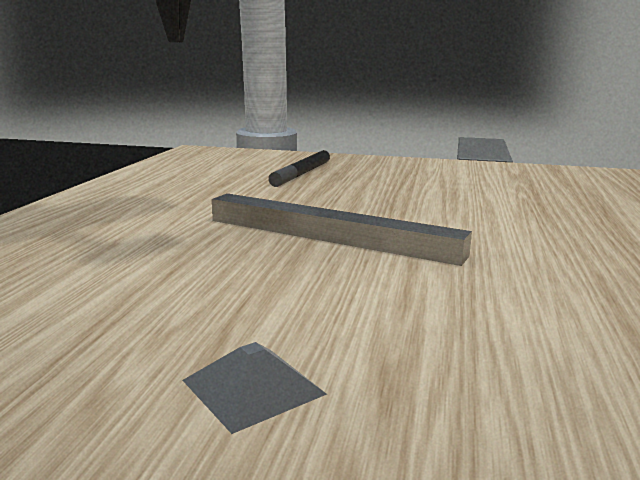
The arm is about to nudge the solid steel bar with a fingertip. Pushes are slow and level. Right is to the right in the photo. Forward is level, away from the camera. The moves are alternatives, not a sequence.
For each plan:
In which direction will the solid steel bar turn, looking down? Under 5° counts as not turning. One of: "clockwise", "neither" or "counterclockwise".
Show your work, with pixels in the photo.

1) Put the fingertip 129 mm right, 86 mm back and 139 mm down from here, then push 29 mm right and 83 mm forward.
Center of mass: [331, 225]
Path: [337, 244] to [367, 212]
Looking along the push, its line passes 17 mm right of the center of mass.
Pushing on the right turns it counterclockwise.
Answer: counterclockwise

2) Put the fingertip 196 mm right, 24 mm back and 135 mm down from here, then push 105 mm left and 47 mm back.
Center of mass: [331, 225]
Path: [416, 215] to [287, 232]
Looking along the push, its line passes 10 mm left of the center of mass.
Pushing on the left turns it clockwise.
Answer: clockwise

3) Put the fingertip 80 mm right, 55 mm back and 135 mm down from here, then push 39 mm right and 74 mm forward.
Center of mass: [331, 225]
Path: [273, 225] to [322, 201]
Looking along the push, its line passes 36 mm left of the center of mass.
Pushing on the left turns it clockwise.
Answer: clockwise
